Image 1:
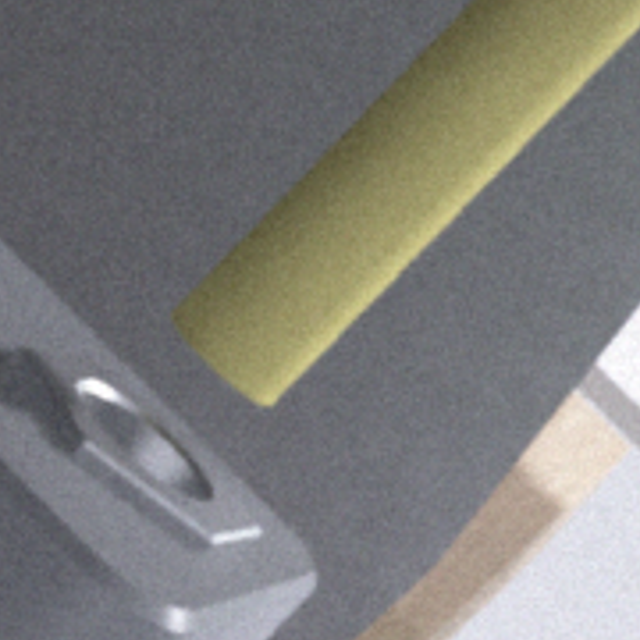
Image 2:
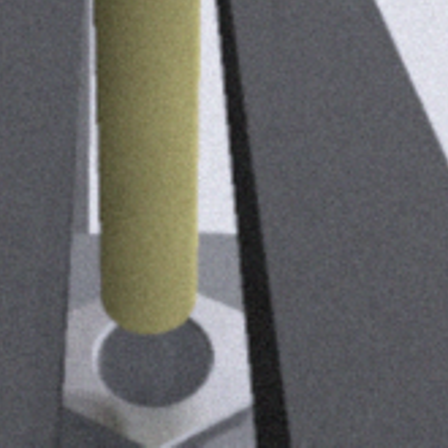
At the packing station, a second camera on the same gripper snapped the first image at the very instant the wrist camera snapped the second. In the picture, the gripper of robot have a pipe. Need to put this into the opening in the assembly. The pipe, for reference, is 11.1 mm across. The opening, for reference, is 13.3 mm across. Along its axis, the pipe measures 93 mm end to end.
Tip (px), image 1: [221, 359]
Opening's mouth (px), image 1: [147, 440]
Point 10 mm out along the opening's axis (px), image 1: [229, 353]
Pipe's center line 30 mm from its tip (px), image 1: [474, 97]
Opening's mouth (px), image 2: [153, 355]
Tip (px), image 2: [148, 294]
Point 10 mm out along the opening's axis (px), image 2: [151, 293]
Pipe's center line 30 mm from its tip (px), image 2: [147, 85]
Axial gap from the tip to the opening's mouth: 9.0 mm
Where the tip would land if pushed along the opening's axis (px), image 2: [149, 350]
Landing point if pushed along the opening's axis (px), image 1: [147, 437]
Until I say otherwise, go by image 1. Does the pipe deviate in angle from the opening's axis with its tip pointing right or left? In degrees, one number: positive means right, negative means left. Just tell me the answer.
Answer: -1
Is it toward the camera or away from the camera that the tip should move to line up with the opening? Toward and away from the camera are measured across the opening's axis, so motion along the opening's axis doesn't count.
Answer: Toward
